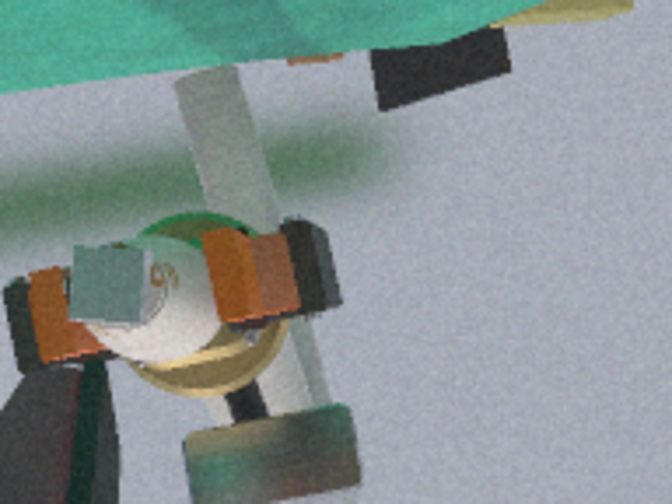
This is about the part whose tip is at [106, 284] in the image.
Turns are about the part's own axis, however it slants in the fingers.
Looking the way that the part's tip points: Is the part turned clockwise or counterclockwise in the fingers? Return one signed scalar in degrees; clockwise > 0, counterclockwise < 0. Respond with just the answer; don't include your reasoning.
-16

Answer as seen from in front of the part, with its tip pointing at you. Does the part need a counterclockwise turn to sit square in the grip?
yes

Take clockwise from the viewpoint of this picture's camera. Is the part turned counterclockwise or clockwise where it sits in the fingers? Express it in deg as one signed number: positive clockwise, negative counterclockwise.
16
